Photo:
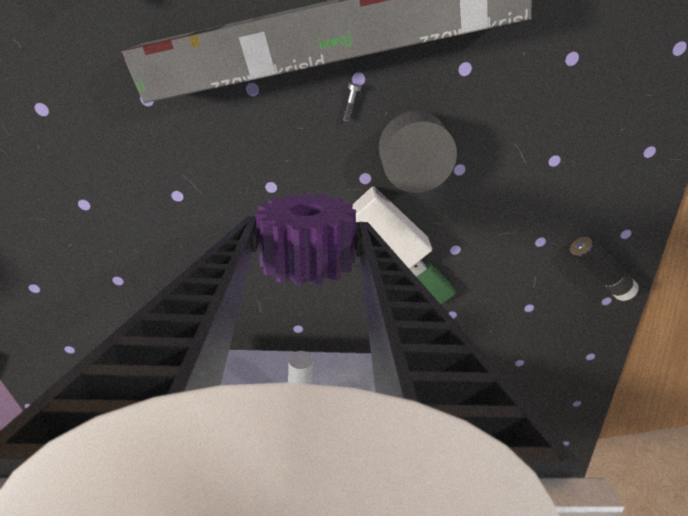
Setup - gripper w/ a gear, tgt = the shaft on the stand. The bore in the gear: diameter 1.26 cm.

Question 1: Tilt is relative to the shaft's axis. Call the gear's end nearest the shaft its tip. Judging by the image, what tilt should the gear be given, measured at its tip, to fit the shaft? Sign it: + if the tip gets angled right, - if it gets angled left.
-3.2°
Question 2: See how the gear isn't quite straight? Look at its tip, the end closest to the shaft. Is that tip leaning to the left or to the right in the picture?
Right
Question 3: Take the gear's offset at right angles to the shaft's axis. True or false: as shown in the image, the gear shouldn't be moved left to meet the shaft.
False
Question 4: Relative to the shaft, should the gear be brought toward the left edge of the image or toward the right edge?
It should be brought toward the left edge.
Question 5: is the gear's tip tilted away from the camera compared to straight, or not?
no
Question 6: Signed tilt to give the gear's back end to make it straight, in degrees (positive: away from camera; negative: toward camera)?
-5.2°
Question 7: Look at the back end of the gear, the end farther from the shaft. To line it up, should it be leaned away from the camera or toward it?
Toward it
